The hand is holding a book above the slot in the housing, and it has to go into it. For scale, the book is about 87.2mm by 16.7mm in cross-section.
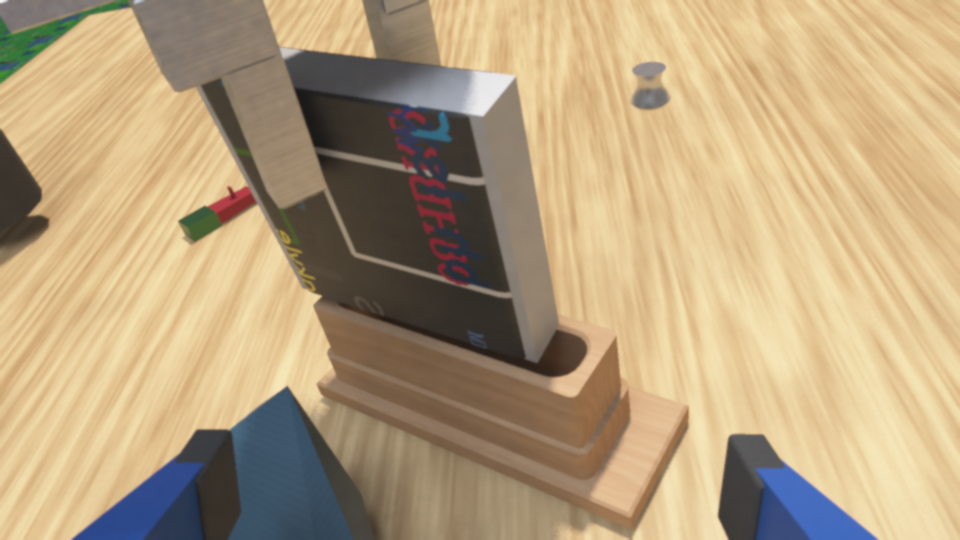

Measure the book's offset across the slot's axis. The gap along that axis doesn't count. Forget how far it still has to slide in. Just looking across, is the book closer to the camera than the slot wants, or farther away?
farther away
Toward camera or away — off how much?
6.6 mm away from the camera.
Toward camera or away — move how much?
6.6 mm toward the camera.
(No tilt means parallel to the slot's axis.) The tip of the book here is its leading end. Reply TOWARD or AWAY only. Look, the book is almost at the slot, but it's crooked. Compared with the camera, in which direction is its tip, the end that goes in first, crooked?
AWAY
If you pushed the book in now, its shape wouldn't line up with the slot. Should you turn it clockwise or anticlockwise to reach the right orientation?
Turn it clockwise.
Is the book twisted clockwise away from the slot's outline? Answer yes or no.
No
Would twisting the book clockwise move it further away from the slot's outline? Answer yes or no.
No
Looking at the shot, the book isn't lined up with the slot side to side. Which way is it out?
Left
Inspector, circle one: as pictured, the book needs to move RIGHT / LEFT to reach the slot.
Right
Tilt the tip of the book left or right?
Left
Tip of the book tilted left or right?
Right
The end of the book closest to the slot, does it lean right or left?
It leans right.
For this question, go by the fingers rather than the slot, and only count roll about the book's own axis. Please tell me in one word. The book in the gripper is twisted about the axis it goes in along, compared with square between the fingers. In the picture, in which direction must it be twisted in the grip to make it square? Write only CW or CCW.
CW
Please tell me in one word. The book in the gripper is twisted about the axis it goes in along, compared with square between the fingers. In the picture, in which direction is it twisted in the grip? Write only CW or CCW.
CCW
